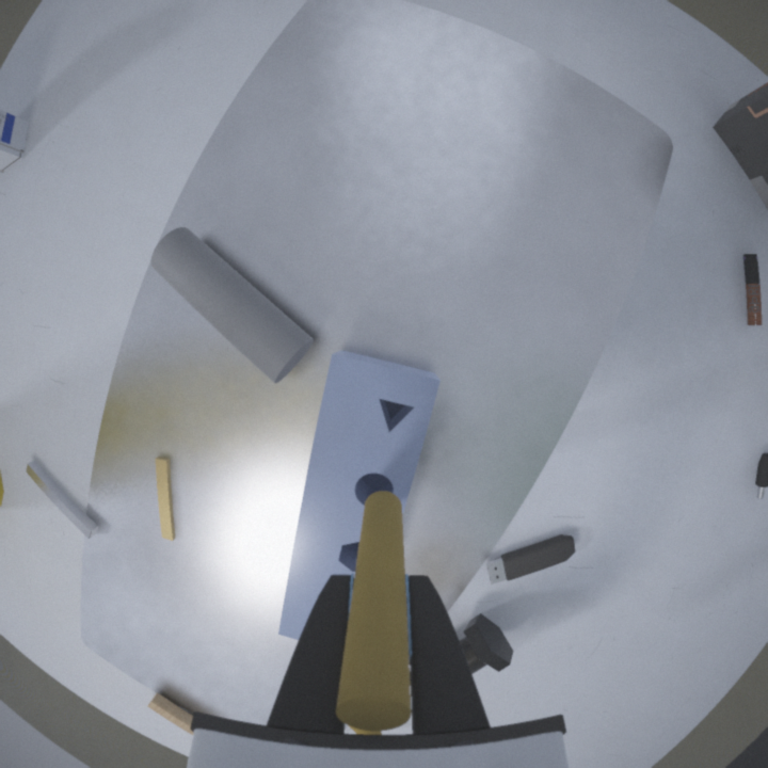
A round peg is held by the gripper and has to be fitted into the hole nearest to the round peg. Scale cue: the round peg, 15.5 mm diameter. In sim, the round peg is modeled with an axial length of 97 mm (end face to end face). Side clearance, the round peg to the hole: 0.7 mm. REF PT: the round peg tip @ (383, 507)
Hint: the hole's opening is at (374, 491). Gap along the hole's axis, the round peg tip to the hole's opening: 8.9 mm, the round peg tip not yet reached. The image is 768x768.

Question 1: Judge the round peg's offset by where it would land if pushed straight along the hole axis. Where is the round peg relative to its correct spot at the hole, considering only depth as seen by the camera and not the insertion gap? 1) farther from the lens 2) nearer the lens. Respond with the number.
1
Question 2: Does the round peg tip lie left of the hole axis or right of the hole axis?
right
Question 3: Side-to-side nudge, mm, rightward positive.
-5 mm
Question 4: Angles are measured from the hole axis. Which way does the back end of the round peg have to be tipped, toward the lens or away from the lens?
Toward the lens
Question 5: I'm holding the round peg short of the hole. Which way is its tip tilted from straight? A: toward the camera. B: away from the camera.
A
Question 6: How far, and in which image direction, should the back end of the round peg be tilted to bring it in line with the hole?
2° to the left
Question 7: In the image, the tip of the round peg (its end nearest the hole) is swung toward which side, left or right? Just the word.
left
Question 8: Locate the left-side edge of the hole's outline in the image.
(354, 488)
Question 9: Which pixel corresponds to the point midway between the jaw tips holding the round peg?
(379, 580)
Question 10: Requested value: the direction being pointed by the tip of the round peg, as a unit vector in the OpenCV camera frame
[0.02, -0.17, 0.99]
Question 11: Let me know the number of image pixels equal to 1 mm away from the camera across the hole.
2.1
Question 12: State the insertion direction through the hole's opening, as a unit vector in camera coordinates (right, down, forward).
[0.04, -0.13, 0.99]
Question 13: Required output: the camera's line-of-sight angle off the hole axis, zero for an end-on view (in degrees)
24°
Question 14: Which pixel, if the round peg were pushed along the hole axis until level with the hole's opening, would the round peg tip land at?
(384, 498)
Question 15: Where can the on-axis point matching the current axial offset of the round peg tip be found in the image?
(372, 499)
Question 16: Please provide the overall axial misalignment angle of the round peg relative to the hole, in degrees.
3°
